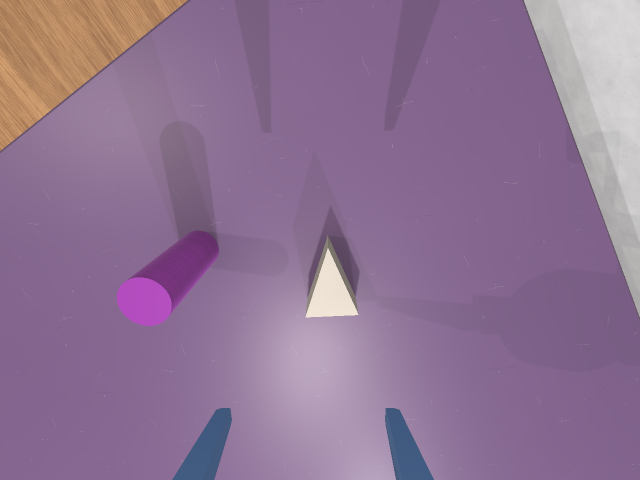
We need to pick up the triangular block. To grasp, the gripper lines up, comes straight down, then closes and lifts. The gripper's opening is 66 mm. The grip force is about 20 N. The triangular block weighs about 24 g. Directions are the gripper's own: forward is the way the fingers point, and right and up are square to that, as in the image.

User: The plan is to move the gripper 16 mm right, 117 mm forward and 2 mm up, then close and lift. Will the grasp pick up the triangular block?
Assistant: Yes

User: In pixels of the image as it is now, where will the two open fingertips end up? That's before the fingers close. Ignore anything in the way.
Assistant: (294, 286) and (381, 286)
